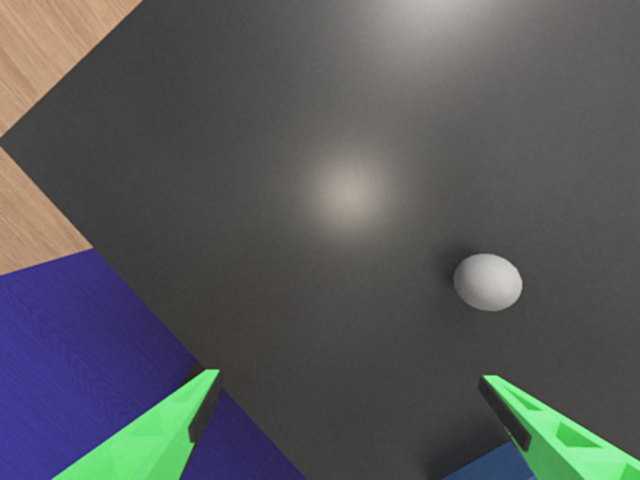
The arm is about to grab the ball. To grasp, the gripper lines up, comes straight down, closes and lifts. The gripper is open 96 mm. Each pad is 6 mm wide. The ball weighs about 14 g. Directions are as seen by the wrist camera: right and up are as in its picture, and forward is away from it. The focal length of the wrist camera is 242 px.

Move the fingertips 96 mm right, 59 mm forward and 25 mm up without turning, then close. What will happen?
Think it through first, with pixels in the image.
Open fingertips: [413, 283] and [569, 285]
Their height above the table: 20 mm
Way in: clear.
The fingers overlap it by 15 mm from their tips.
Width at the pads: 34 mm
Once gripped, the pads press on it about 10° from head-on.
Weight: about 14 g
Center of mass: [485, 281], 1 mm horizontally from the middle of where it's gripped
The pads can hold that.
Answer: It's held firmly, and lifts cleanly.
